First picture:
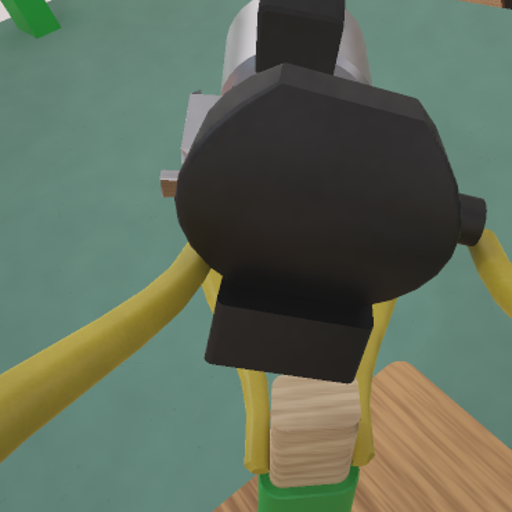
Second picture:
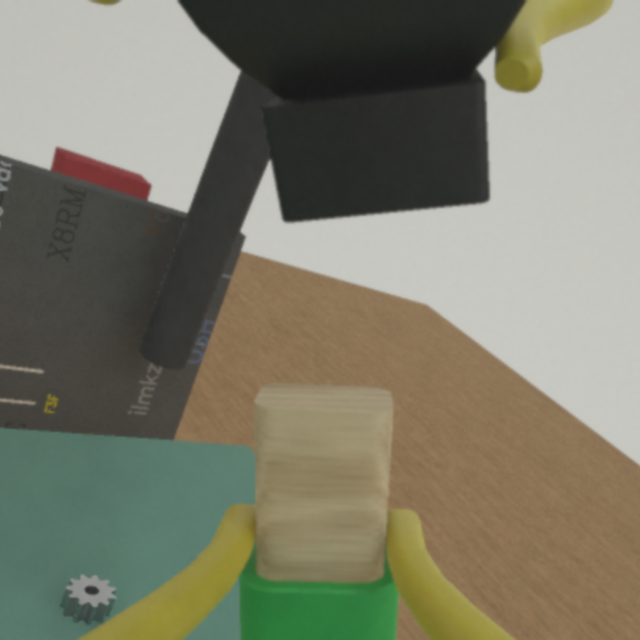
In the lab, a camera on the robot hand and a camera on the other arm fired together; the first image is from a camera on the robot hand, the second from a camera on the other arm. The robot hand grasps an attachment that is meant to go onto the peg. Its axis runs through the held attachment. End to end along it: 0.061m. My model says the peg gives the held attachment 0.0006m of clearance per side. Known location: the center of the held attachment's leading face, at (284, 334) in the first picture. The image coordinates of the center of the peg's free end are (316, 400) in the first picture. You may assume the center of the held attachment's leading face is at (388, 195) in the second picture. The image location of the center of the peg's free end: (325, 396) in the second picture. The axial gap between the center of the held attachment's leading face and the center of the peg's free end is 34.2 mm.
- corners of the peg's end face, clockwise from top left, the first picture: (271, 374), (356, 370), (362, 426), (271, 432)
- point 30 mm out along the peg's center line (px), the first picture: (324, 333)
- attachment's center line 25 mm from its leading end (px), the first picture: (309, 246)
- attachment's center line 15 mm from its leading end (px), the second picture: (377, 94)
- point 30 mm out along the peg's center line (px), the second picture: (329, 218)
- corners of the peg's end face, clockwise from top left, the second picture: (263, 381), (390, 387), (394, 413), (250, 407)
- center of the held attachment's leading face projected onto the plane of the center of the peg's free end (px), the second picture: (378, 394)
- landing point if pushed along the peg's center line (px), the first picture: (280, 412)

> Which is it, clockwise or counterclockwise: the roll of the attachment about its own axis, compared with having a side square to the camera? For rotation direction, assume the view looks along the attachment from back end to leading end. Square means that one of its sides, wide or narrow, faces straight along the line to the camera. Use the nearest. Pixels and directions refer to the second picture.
clockwise

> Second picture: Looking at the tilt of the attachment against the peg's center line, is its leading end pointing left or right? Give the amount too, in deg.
10° right

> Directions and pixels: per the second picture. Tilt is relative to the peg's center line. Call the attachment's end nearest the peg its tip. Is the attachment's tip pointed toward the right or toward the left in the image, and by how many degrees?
Toward the right, 10°

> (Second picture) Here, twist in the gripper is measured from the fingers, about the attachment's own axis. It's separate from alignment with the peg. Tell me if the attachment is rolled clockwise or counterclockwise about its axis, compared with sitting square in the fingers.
counterclockwise

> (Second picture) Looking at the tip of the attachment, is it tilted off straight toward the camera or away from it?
Away

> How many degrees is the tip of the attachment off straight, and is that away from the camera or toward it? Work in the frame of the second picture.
11°, away from the camera

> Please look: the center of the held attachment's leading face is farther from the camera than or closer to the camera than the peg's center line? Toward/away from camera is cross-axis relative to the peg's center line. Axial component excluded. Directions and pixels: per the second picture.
farther

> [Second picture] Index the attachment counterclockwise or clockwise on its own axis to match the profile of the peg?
counterclockwise

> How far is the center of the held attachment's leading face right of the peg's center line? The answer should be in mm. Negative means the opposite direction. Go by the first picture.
-9

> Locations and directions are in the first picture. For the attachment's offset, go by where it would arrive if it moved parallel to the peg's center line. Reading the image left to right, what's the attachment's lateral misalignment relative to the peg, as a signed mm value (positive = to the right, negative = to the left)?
-9 mm
